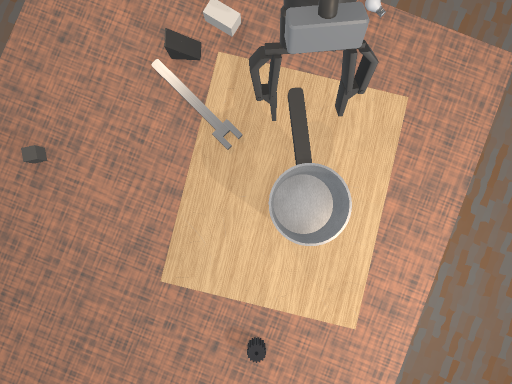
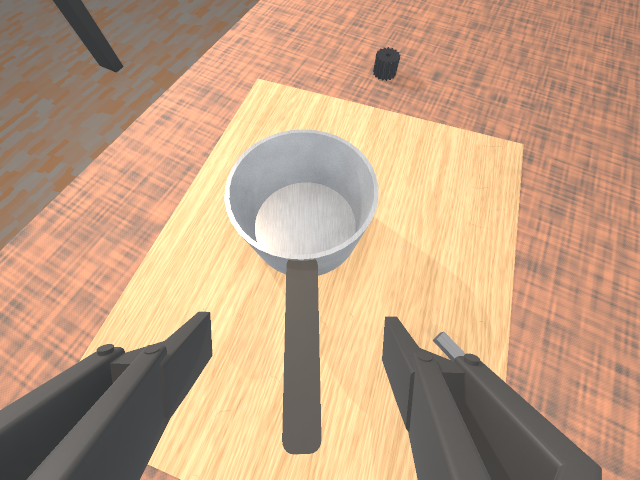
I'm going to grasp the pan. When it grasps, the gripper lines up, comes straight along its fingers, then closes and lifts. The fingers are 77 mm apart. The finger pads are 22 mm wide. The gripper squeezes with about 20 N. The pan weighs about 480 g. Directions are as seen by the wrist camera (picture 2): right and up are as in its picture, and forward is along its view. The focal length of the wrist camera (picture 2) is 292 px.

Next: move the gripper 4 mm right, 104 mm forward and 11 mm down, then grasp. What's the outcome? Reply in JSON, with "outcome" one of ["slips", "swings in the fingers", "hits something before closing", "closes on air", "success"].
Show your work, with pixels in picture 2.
Open fingertips: [264, 305] and [360, 308]
Their height above the table: 21 mm
Way in: clear.
The fingers overlap it by 58 mm from their tips.
Width at the pads: 25 mm
Once gripped, the pads press on it about 5° from head-on.
Weight: about 480 g
Center of mass: [304, 219]
That's more twist than the pads can resist.
Answer: {"outcome": "swings in the fingers"}
